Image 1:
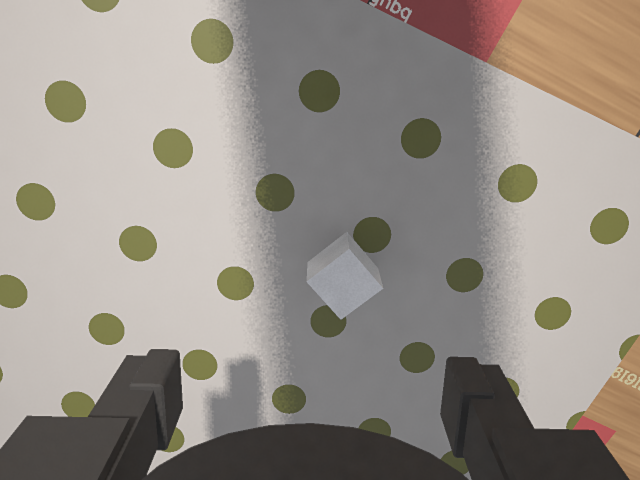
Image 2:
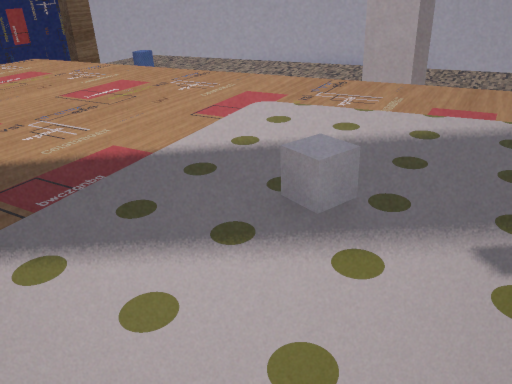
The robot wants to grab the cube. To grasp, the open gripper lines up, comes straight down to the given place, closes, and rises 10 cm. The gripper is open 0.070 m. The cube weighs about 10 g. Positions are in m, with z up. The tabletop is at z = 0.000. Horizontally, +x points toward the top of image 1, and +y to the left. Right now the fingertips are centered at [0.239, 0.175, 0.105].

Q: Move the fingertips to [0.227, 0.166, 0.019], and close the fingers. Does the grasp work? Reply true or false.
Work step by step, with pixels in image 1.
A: Open fingertips: [253, 290] and [420, 294]
Their height above the table: 0.019 m
Way in: clear.
The fingers overlap it by 0.004 m from their tips.
Width at the pads: 0.031 m
Once gripped, the pads press on it head-on.
Weight: about 10 g
Center of mass: [343, 274], 0.004 m horizontally from the middle of where it's gripped
The pads can hold that.
Answer: true

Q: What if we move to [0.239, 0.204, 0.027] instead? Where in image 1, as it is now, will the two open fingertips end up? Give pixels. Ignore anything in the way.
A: [156, 271] and [332, 275]

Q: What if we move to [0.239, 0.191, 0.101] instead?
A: [129, 370] and [383, 377]
